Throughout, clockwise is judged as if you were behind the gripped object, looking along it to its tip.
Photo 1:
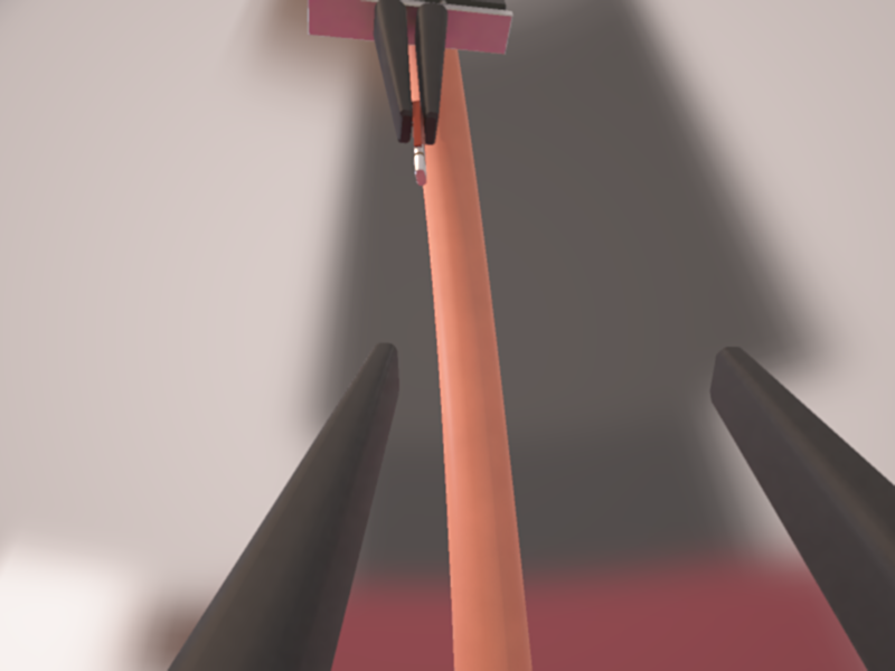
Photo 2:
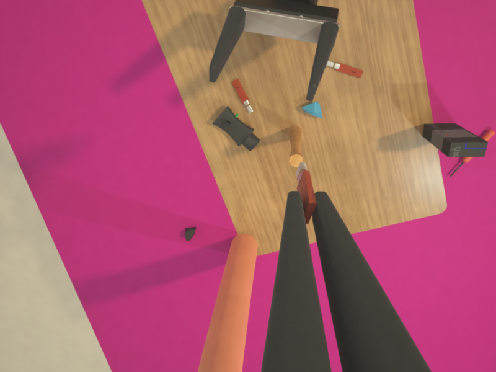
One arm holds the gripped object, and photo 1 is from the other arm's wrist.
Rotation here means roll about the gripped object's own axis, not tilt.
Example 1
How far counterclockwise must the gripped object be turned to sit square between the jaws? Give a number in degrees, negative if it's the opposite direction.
17
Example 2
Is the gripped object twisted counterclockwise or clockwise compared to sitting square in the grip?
Clockwise
